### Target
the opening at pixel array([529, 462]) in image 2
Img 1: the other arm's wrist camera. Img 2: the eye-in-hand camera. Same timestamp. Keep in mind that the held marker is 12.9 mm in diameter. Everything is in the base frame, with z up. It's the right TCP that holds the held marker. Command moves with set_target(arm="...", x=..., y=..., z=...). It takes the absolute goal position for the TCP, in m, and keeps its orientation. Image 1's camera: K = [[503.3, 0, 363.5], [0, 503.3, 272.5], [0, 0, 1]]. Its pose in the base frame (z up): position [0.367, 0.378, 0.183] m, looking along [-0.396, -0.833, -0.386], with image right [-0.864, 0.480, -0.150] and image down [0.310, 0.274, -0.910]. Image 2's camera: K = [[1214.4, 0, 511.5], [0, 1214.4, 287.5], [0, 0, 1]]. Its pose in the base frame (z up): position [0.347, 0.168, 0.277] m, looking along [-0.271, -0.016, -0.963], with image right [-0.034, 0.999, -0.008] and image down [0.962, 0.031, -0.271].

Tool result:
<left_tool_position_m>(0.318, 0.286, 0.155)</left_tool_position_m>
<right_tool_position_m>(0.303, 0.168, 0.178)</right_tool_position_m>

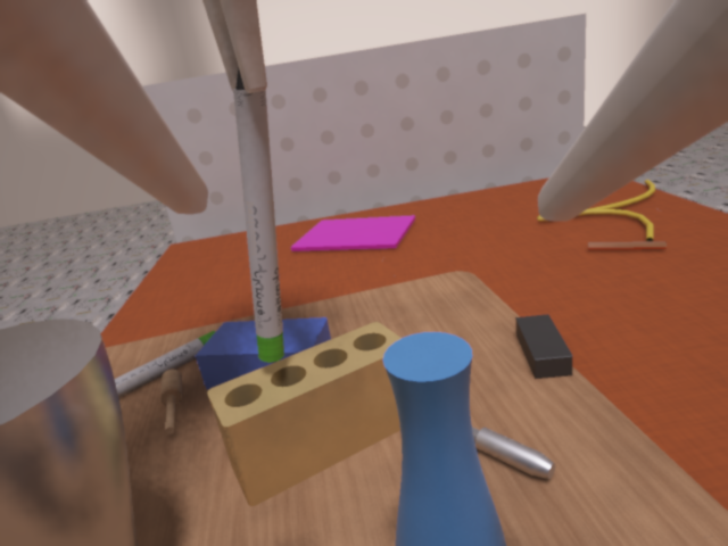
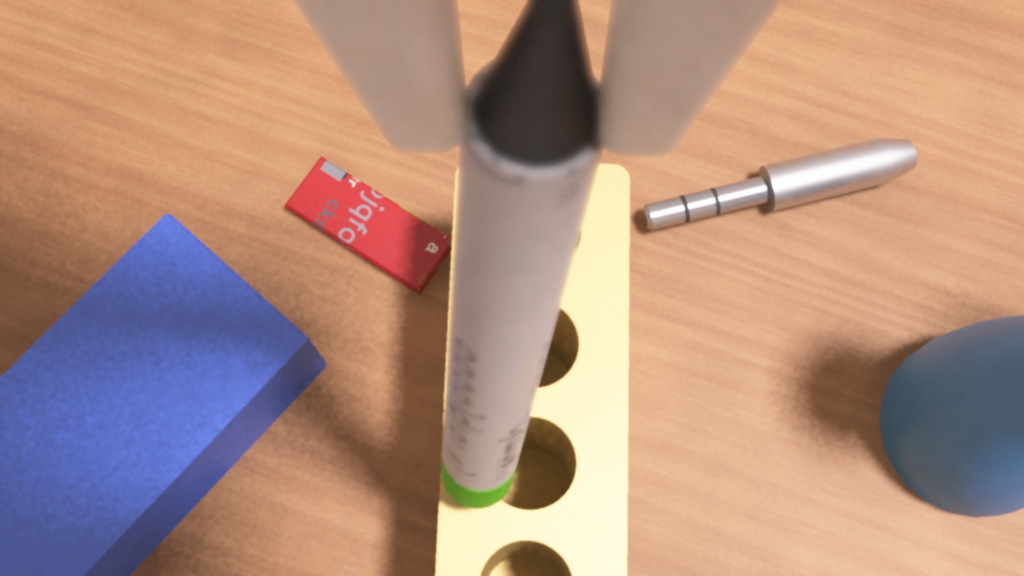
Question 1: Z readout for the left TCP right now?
0.155 m

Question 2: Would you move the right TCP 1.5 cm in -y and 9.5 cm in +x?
set_target(arm="right", x=0.398, y=0.153, z=0.178)
